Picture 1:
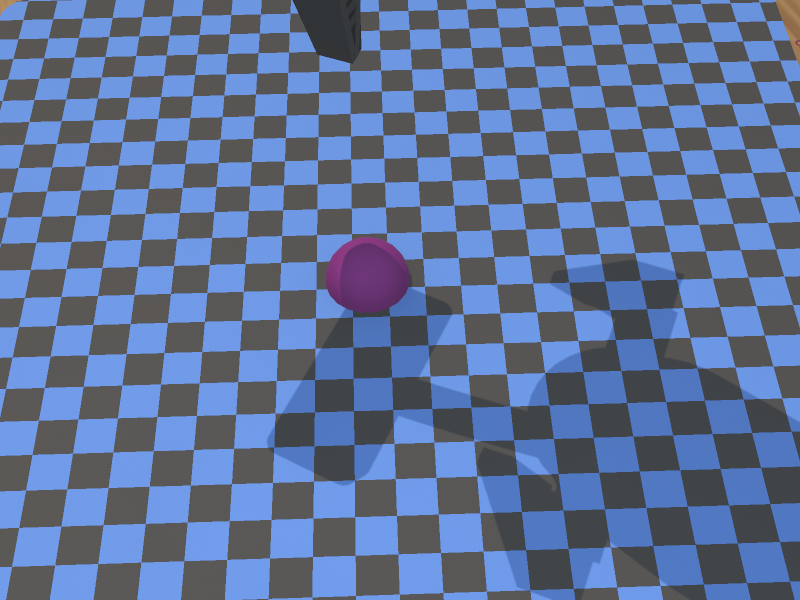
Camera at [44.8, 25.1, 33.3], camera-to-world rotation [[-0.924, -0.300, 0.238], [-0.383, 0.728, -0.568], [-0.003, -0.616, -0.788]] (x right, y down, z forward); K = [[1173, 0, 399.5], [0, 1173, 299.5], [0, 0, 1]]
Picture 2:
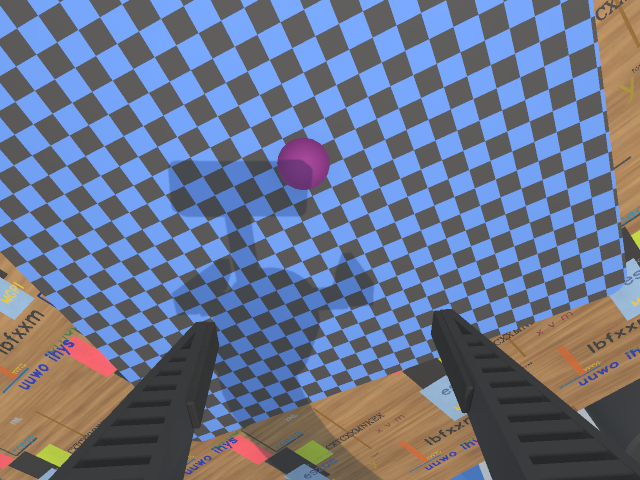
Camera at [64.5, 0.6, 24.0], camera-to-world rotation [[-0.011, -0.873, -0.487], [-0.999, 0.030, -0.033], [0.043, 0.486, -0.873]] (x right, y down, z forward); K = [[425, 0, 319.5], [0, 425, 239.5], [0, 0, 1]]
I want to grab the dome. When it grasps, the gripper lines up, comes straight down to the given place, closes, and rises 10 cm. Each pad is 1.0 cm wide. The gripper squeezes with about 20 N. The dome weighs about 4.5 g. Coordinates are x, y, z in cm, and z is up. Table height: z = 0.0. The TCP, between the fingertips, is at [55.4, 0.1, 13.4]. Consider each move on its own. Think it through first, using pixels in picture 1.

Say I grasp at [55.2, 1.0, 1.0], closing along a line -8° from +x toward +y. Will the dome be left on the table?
Open fingertips: [311, 240] and [479, 316]
Their height above the table: 1.0 cm
Way in: clear.
The fingers overlap it by 0.5 cm from their tips.
They meet a corner or a slope.
That's too steep for friction to hold.
Answer: Yes

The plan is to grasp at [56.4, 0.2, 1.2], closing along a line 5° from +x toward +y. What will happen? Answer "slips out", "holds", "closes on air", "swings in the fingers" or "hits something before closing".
Open fingertips: [281, 228] and [463, 272]
Their height above the table: 1.2 cm
Way in: clear.
The fingers overlap it by 0.4 cm from their tips.
They meet a corner or a slope.
That's too steep for friction to hold.
Answer: slips out
